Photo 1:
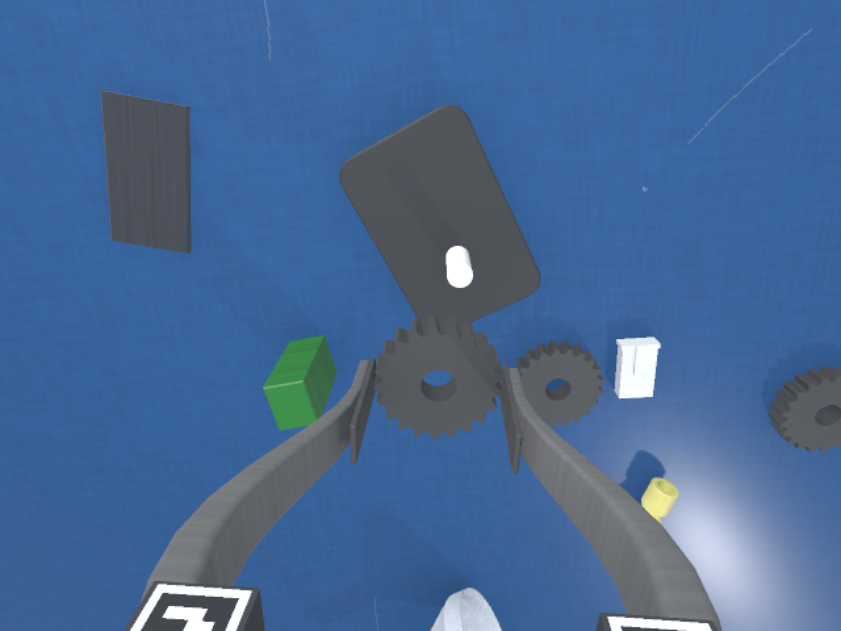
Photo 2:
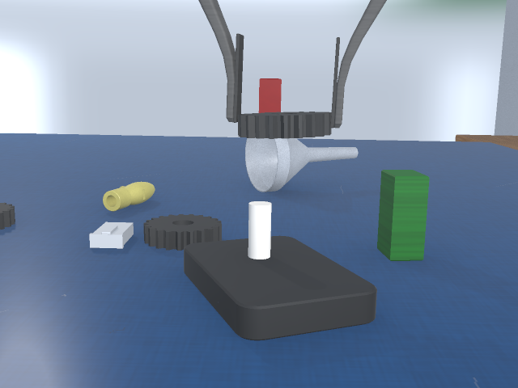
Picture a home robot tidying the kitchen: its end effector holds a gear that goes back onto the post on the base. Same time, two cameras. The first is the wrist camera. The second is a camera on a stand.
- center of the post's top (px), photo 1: (460, 275)
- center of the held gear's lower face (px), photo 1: (437, 371)
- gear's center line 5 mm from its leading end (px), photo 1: (438, 378)
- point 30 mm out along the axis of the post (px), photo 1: (464, 307)
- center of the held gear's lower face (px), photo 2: (284, 135)
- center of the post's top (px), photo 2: (260, 203)
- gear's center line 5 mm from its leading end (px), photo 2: (284, 123)
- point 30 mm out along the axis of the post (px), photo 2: (261, 129)
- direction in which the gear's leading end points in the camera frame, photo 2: [0.02, 0.99, 0.17]
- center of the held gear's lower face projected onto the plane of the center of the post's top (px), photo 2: (283, 193)
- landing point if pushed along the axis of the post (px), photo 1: (437, 336)
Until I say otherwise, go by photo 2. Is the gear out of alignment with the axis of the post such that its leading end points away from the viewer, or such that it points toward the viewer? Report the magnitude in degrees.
1.0° toward
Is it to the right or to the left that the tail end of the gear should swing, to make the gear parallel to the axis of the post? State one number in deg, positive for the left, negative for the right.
-2.4
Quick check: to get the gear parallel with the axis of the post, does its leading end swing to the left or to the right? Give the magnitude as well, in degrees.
2.4° left
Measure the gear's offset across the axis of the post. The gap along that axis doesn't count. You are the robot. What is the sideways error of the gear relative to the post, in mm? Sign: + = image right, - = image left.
+10 mm
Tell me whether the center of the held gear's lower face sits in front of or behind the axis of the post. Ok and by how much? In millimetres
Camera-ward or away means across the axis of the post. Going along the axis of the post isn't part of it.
24 mm behind
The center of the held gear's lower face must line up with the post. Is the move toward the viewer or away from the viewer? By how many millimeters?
24 mm toward
